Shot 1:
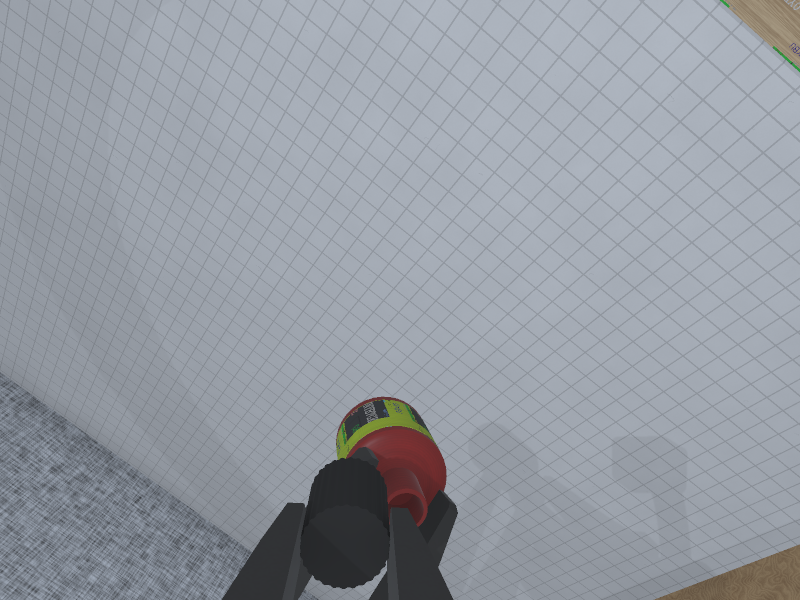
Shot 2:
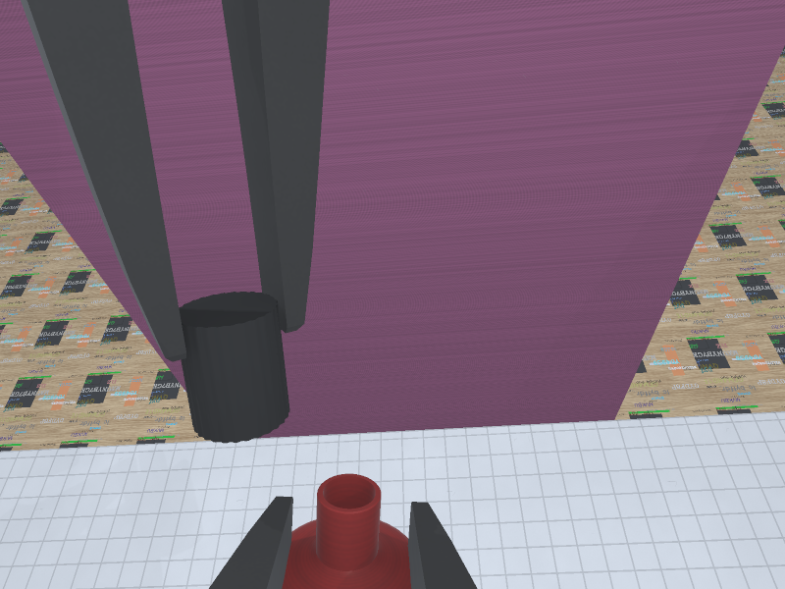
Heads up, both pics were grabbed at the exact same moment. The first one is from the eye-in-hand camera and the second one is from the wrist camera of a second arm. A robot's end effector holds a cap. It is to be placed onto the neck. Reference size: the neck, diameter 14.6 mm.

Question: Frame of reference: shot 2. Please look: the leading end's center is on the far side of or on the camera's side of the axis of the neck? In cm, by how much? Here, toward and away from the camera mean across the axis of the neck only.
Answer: 0.59 cm to the far side
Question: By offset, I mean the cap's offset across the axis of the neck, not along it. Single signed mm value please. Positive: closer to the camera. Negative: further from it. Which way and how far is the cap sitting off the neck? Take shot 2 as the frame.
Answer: -5.9
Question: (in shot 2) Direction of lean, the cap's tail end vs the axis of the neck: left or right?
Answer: left
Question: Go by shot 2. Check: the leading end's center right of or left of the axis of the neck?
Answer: left
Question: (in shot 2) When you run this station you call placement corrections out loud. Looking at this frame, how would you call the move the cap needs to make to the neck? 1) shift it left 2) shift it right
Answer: 2
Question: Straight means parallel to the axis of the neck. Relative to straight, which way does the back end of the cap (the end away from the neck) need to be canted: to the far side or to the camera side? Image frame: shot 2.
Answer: Far side
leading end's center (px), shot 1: (348, 493)
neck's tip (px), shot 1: (405, 511)
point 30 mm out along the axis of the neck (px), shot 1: (424, 570)
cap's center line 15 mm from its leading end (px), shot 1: (346, 522)
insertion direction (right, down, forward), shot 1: [-0.16, -0.16, 0.97]
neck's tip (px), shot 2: (349, 491)
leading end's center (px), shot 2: (242, 415)
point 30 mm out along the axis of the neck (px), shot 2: (354, 370)
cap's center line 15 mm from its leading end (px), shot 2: (233, 354)
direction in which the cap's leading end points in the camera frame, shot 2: [0.04, 0.94, 0.33]
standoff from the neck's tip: 1.67 cm
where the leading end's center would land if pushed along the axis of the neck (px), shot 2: (243, 480)
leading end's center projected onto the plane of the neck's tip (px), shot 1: (344, 466)
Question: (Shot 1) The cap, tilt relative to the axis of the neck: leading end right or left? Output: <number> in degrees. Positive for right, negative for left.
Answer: 6
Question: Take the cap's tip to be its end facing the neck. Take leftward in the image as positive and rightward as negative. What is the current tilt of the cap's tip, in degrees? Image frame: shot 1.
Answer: -6°
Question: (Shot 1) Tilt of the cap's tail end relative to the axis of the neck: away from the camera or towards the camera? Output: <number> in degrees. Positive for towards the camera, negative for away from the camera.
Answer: 2
